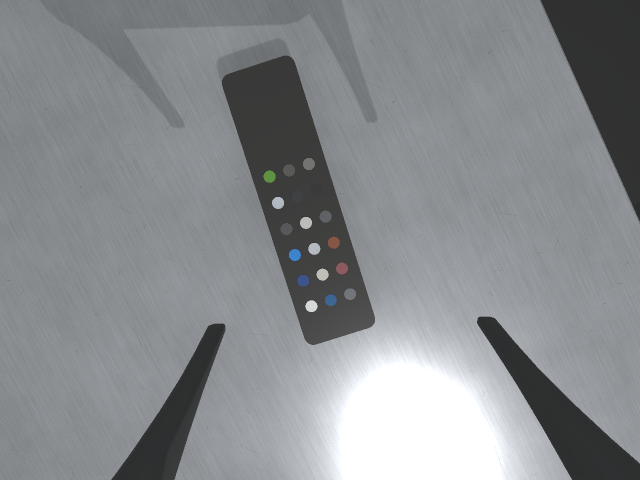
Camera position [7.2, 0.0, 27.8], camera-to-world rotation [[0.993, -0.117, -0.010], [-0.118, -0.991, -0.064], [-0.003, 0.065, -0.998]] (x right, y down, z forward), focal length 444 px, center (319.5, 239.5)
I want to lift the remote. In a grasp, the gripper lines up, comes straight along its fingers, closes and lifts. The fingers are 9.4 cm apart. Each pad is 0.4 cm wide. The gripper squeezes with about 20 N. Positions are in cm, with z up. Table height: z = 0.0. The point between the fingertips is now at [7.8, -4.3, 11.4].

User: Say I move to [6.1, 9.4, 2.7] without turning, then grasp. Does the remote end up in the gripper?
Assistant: No

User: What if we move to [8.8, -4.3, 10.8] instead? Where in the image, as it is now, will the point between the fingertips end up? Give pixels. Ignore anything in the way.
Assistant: [374, 316]

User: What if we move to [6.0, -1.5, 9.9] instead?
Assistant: [295, 252]
